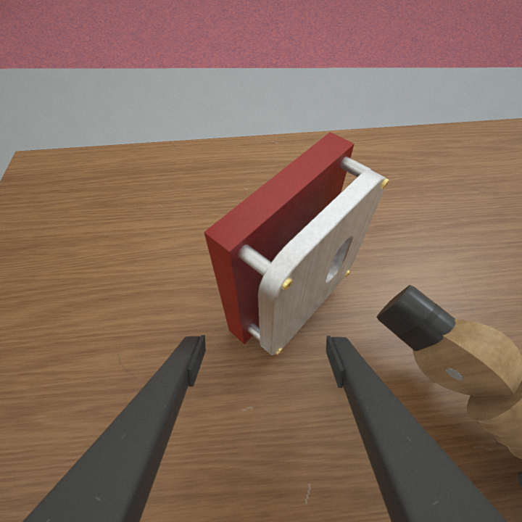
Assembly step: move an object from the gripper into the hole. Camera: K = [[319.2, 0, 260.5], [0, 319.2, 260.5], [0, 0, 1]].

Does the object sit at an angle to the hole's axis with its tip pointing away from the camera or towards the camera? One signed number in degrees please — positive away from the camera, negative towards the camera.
-5
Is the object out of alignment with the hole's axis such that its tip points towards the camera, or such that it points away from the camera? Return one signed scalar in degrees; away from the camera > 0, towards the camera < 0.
-5
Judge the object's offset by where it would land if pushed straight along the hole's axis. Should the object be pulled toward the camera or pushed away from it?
pulled
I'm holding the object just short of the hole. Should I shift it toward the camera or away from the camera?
I should shift it toward the camera.
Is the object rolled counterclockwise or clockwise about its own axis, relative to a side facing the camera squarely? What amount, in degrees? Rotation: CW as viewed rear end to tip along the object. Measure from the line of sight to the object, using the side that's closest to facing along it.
Clockwise, 29°
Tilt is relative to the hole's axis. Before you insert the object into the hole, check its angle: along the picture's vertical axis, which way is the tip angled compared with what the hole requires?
Up
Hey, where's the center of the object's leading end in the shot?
(392, 301)
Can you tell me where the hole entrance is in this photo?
(339, 260)
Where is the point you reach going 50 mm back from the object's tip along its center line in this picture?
(496, 387)
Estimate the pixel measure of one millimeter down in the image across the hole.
2.3
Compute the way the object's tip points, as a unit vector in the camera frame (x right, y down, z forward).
[-0.71, -0.64, 0.28]
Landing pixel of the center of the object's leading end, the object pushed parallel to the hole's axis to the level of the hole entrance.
(339, 266)
